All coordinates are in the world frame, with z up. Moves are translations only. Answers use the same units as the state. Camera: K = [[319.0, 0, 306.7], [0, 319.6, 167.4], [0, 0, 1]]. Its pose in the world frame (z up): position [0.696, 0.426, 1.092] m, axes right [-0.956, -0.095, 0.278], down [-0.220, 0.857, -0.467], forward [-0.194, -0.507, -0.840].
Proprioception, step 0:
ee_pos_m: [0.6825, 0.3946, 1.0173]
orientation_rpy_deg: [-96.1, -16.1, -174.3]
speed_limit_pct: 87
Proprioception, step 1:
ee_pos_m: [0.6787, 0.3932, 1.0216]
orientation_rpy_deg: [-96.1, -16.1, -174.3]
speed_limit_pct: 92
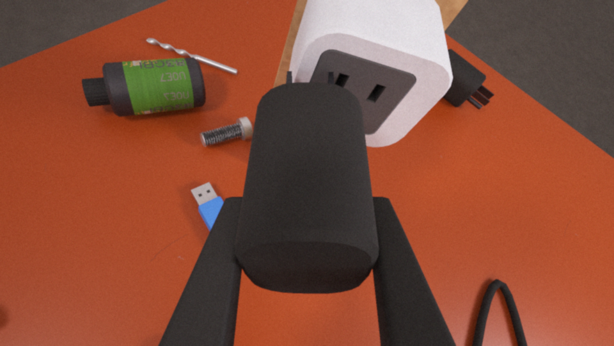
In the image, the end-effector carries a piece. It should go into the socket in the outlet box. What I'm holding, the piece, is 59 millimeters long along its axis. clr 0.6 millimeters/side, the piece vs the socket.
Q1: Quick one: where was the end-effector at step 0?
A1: [0.6825, 0.3946, 1.0173]
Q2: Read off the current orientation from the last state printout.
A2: [-96.1, -16.1, -174.3]
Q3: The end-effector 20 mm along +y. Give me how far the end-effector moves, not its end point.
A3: [0.0000, 0.0200, 0.0000]
